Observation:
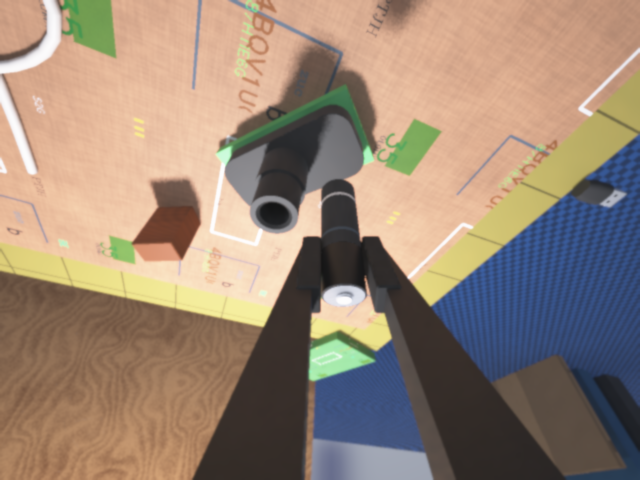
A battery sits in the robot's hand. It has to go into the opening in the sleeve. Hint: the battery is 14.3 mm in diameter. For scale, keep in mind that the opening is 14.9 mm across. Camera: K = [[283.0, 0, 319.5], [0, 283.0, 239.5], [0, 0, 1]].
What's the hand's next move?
Swing the battery's tail end 3° left and 5° to the near side, pivoting on its leading end. Move the battery 27.3 mm left and 22.9 mm to the far side. Then slide it straight in.
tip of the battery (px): (337, 192)
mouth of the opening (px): (273, 215)
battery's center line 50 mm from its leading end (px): (344, 296)
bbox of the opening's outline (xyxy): [258, 203, 289, 227]
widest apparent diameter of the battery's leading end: 34 px
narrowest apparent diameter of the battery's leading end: 26 px
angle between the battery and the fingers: 24°
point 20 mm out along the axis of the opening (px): (267, 244)
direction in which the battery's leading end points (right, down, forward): [0.00, -0.76, 0.65]
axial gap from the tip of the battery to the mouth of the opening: 6.1 mm
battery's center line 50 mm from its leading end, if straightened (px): (339, 288)
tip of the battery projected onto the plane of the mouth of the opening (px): (337, 184)
